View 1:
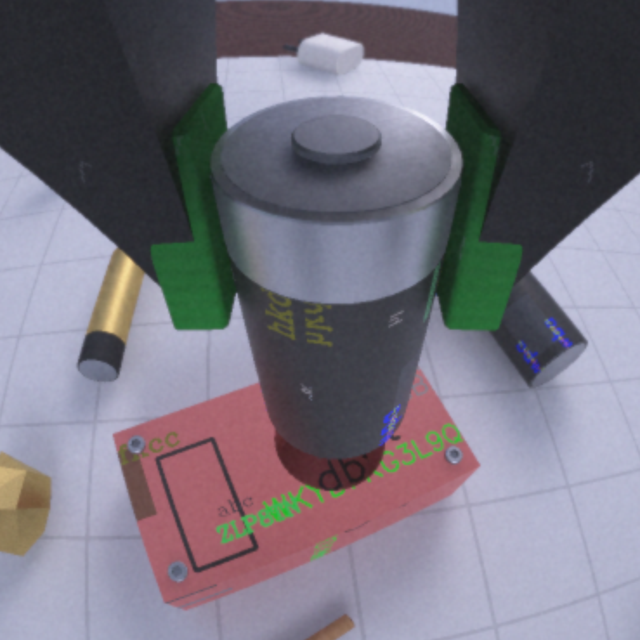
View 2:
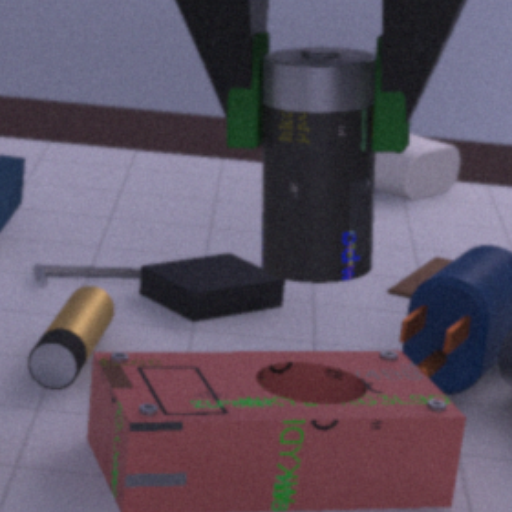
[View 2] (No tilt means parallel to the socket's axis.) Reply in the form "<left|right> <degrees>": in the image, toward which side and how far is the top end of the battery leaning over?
left 6

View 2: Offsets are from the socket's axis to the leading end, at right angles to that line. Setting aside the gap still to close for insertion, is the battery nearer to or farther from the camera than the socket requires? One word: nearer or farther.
nearer

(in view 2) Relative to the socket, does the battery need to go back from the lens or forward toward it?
Back from the lens, 5 mm.

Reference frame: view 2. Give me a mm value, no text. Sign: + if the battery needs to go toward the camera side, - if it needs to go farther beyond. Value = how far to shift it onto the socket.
-5

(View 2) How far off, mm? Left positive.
2 mm

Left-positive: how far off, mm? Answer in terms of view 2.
2 mm
